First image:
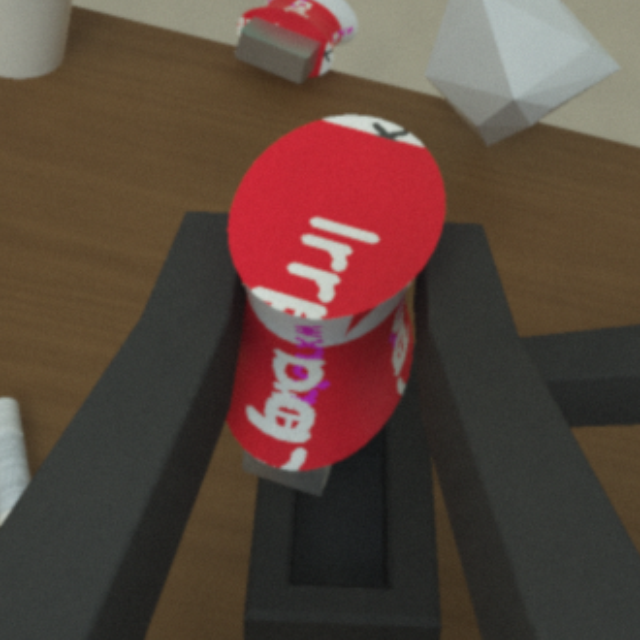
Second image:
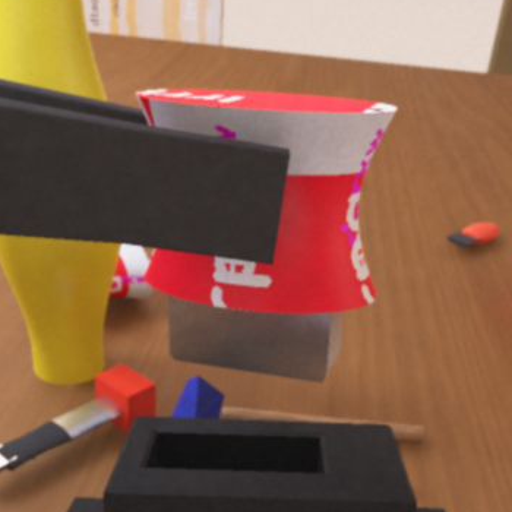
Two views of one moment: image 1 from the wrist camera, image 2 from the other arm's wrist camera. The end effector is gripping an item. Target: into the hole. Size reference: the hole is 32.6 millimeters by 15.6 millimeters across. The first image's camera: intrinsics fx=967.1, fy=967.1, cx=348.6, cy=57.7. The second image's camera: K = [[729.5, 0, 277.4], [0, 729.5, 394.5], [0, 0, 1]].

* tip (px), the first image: (310, 410)
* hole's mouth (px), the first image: (341, 486)
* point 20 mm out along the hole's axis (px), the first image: (346, 413)
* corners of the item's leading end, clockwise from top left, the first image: (303, 336), (368, 356), (319, 496), (245, 471)
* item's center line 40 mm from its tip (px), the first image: (336, 233)
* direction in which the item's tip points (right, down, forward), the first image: [-0.11, 0.83, 0.55]
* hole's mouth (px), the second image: (237, 449)
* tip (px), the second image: (255, 358)
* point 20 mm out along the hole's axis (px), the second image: (238, 349)
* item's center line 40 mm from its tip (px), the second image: (262, 136)
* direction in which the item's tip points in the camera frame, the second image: [-0.04, 0.89, 0.45]
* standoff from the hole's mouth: 16.3 mm
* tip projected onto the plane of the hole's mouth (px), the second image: (253, 436)
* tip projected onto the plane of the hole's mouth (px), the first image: (308, 469)
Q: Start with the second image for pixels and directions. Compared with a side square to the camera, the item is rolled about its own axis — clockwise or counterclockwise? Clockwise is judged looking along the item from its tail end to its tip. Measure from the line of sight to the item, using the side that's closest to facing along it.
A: clockwise
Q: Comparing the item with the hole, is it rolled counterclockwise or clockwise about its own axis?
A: clockwise
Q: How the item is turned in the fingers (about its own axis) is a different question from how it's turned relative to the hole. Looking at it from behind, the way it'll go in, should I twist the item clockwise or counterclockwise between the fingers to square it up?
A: counterclockwise
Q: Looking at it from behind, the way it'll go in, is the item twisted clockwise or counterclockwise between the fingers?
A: clockwise
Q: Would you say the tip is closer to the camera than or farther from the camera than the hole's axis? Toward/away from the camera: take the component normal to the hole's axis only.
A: farther
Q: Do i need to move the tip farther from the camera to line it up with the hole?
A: no
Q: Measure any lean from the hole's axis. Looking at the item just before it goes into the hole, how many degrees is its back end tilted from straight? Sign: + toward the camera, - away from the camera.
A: +4.1°
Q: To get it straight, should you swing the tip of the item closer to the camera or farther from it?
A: closer
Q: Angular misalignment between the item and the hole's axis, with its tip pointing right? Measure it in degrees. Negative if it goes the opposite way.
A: -0.1
